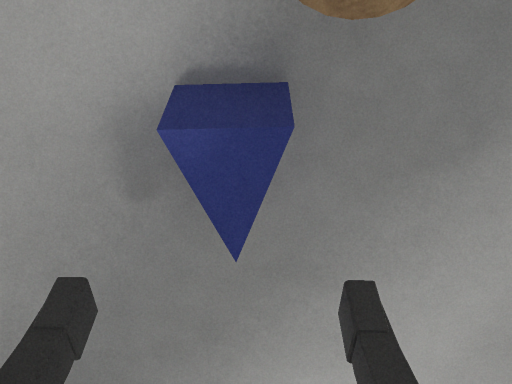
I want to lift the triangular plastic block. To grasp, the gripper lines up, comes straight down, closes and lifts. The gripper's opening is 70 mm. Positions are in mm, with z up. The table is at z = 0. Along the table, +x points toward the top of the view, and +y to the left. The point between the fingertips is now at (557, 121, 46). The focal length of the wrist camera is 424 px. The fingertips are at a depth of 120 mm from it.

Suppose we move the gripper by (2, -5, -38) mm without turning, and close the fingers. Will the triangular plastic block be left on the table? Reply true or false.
false

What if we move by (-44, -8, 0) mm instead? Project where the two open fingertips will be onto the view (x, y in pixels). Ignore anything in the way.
(147, 378) and (349, 380)

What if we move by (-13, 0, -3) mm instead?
(105, 316) and (333, 318)
